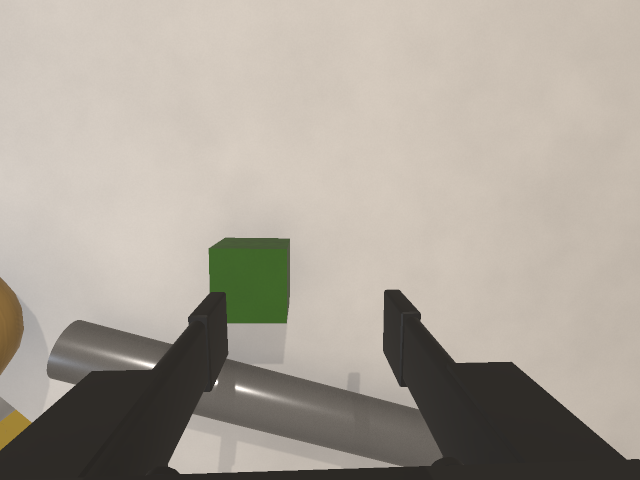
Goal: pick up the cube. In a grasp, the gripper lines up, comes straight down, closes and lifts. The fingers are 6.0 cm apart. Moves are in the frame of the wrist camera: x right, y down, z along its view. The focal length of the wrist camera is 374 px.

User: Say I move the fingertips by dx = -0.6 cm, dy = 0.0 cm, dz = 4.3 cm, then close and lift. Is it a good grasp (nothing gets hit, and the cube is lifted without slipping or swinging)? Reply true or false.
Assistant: false

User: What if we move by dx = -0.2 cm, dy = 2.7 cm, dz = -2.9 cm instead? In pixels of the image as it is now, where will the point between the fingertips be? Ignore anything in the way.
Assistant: [297, 430]

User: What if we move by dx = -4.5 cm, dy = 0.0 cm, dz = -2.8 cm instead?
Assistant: [157, 342]
